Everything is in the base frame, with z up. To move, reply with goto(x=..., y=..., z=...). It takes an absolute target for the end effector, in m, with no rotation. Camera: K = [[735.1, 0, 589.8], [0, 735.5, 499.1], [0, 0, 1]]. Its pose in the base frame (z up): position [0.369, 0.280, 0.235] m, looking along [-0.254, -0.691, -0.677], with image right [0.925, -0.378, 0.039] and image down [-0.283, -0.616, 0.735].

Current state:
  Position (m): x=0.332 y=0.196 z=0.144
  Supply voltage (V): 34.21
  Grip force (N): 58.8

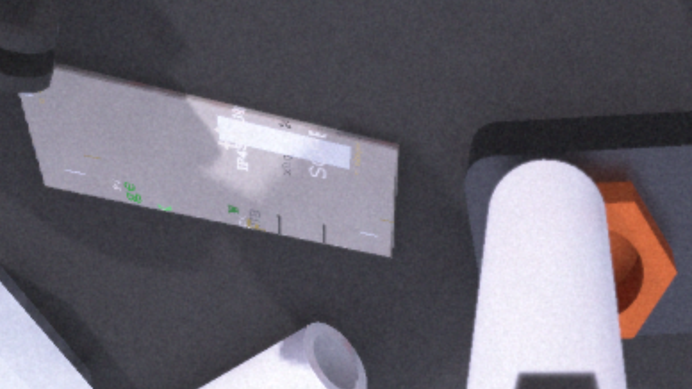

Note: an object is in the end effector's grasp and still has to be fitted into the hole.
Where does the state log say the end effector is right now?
x=0.332 y=0.196 z=0.144
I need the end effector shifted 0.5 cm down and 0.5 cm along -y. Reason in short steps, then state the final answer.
Now at x=0.332 y=0.196 z=0.144
Move by x=0.000 y=-0.005 z=-0.005
x: 0.332 + 0.000 = 0.332
y: 0.196 - 0.005 = 0.191
z: 0.144 - 0.005 = 0.139
Answer: goto(x=0.332, y=0.191, z=0.139)
